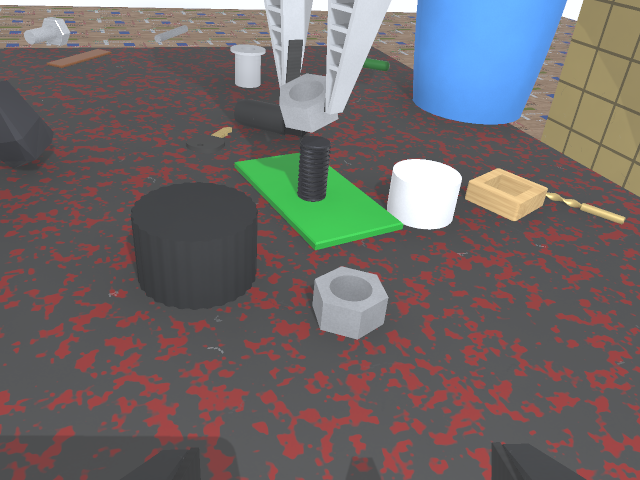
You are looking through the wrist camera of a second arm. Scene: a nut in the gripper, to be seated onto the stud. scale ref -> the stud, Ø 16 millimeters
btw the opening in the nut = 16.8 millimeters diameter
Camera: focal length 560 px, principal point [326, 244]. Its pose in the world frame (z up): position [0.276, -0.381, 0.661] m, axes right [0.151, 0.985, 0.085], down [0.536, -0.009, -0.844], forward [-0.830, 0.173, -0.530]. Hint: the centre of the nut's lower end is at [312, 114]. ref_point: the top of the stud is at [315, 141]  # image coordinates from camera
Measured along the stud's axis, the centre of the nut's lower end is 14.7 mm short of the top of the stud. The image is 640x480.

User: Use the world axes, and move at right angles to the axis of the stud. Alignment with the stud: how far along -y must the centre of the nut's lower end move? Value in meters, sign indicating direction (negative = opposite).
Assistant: -0.0033
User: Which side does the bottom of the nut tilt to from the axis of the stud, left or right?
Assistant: Right
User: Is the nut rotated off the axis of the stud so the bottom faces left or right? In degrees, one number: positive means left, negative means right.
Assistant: -14.7
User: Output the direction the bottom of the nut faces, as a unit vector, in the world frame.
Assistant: [-0.24, 0.30, -0.92]
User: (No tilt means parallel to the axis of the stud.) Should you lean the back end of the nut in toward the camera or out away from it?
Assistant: away
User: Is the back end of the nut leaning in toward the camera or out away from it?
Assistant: toward
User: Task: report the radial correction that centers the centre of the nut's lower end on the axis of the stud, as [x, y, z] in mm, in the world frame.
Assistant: [-1.9, 3.3, 0.0]
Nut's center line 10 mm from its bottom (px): [307, 97]
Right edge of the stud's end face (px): [330, 142]
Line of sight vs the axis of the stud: 68.3°
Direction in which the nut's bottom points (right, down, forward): [0.18, 0.65, 0.74]
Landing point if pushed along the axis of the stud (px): [309, 142]
